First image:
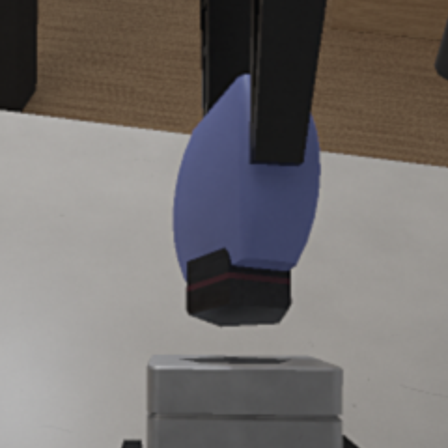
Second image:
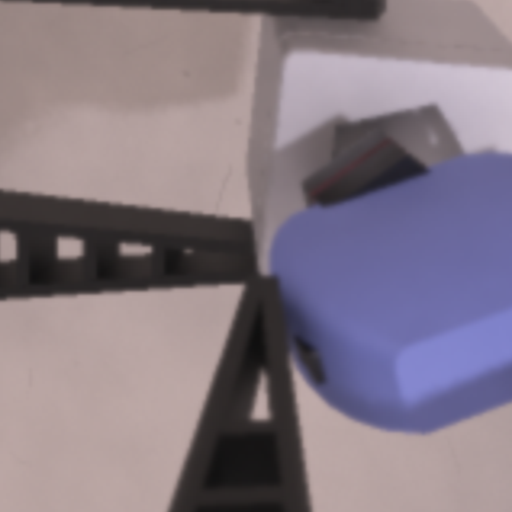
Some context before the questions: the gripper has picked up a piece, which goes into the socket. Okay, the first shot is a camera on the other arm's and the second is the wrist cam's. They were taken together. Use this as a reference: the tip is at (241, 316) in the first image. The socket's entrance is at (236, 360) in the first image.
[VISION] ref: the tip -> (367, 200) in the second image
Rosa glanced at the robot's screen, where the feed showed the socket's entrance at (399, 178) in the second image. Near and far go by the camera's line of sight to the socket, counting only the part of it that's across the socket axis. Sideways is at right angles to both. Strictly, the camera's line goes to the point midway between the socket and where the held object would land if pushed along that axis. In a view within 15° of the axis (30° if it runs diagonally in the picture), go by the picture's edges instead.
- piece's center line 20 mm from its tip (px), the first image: (239, 197)
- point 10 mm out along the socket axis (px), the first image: (236, 298)
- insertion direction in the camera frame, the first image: [0.00, 1.00, 0.01]
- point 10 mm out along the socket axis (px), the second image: (412, 209)
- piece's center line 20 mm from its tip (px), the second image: (443, 277)
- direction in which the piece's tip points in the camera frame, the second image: [-0.25, -0.28, 0.93]
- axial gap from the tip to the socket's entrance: 7 mm
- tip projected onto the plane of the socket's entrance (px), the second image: (359, 178)
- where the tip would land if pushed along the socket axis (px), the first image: (241, 362)

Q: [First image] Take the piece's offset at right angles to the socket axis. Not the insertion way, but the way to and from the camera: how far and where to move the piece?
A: 4 mm farther from the camera

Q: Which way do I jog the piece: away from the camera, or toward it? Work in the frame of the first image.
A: away

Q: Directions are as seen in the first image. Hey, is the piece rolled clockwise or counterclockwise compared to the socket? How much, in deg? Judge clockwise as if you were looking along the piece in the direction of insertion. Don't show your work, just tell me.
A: 20 deg counterclockwise

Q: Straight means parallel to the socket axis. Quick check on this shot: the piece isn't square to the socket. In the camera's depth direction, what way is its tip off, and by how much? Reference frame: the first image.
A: Toward the camera, 14°

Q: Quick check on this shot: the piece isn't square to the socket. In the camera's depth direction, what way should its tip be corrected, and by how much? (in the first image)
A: Away from the camera, 14°
